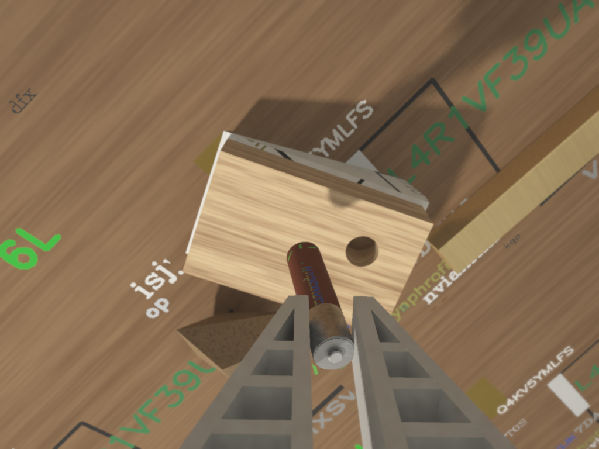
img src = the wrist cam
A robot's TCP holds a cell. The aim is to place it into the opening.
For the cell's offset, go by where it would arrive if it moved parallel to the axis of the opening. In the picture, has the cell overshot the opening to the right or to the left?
It has overshot to the left.
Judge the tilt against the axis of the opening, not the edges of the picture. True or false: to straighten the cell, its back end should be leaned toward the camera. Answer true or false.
true
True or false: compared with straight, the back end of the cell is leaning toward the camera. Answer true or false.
false
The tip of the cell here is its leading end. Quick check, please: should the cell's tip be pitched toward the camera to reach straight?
No
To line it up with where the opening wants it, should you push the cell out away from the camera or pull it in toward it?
Push out
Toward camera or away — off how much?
11 mm toward the camera.
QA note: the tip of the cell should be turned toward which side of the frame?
Right
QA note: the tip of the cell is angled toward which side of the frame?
Left
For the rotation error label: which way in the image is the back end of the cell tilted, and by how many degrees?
Right, 8°
